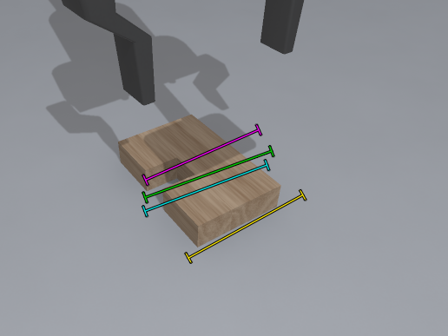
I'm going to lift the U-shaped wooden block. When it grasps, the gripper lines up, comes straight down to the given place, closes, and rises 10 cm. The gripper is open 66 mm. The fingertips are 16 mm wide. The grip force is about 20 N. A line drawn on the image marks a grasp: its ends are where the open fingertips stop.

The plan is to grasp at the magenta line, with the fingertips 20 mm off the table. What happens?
The fingers miss it, and close on air.
